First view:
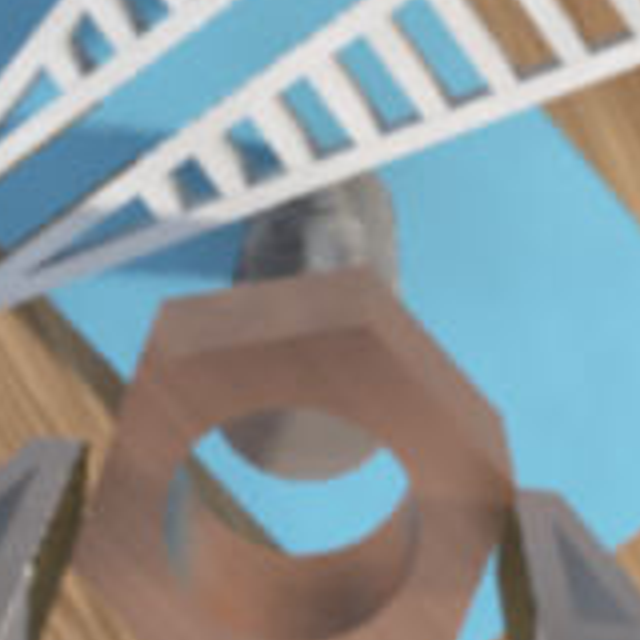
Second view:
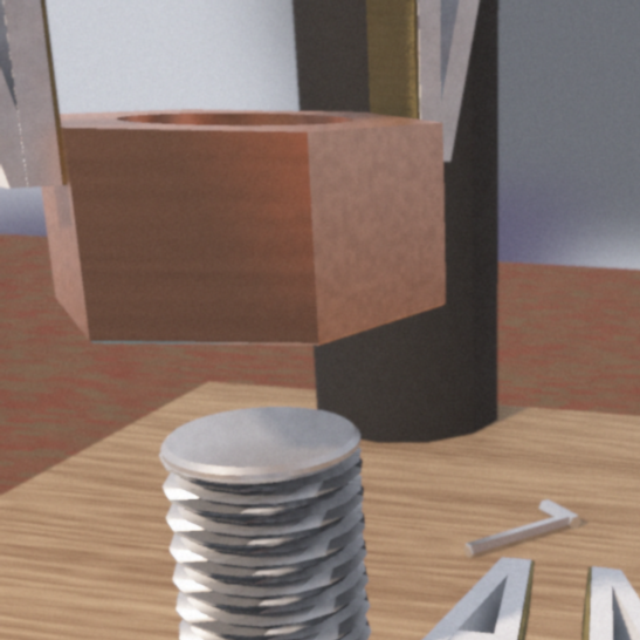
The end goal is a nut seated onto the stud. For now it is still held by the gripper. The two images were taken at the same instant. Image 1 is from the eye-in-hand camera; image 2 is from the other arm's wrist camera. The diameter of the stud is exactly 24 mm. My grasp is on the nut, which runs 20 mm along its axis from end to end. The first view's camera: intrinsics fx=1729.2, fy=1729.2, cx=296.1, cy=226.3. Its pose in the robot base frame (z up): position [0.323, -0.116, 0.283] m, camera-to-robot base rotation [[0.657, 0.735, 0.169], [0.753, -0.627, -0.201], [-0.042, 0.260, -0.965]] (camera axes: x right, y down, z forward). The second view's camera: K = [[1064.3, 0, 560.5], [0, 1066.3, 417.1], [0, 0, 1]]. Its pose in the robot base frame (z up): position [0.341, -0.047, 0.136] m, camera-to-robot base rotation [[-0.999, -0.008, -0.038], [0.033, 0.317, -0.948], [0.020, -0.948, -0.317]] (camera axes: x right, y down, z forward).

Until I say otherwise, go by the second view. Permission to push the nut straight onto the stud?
Yes. It's lined up and straight, so push it straight on.
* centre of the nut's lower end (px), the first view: [299, 448]
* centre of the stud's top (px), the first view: [305, 393]
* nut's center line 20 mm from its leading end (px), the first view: [290, 527]
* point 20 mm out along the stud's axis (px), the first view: [298, 460]
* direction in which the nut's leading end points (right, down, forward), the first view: [0.04, -0.26, 0.97]
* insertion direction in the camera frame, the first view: [0.04, -0.26, 0.96]
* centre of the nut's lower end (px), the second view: [252, 302]
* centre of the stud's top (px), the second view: [262, 434]
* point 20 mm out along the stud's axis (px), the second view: [250, 268]
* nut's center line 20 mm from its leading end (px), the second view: [239, 122]
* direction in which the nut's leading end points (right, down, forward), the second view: [-0.02, 0.95, 0.32]
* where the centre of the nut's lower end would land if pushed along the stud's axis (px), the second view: [261, 434]
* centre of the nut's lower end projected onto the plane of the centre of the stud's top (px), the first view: [304, 395]
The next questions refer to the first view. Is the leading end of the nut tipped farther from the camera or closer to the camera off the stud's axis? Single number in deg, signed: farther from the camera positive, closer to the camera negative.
0
